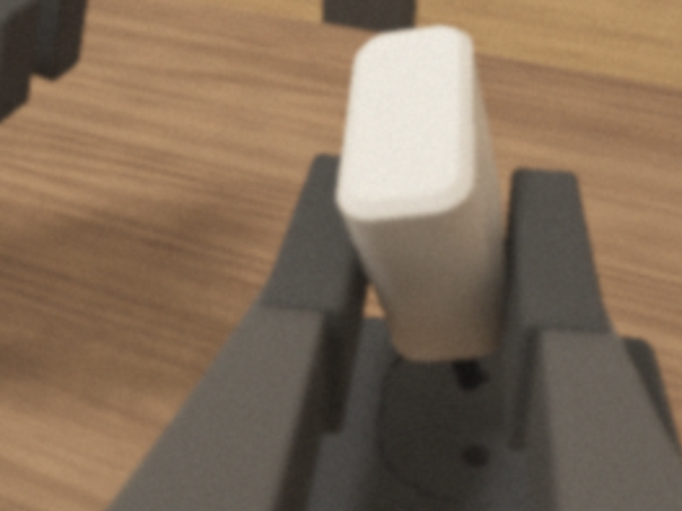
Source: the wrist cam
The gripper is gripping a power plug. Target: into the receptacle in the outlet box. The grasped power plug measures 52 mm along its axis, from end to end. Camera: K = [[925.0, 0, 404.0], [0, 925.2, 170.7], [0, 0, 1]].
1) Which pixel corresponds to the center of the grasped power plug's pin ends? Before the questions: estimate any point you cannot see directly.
(470,331)
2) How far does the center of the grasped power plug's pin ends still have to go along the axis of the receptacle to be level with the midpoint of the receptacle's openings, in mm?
7.9 mm
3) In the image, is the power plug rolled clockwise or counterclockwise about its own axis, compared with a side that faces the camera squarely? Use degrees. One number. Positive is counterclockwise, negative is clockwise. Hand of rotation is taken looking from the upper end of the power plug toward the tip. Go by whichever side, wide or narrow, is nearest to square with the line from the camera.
-13
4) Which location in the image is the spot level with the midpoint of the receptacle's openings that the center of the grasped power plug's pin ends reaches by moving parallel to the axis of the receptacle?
(466,368)
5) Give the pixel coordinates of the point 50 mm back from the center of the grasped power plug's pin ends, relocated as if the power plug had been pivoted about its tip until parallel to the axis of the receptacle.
(496,52)
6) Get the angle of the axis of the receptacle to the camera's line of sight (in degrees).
49°
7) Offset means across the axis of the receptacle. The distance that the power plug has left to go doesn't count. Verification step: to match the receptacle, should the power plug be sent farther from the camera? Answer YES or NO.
NO
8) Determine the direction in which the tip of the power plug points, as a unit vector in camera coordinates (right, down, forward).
[0.21, 0.68, 0.70]
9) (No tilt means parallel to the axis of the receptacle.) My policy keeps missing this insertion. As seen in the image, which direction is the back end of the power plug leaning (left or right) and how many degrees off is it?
Left, 12 degrees
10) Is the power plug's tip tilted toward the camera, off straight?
No.
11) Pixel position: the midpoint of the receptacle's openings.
(475,413)
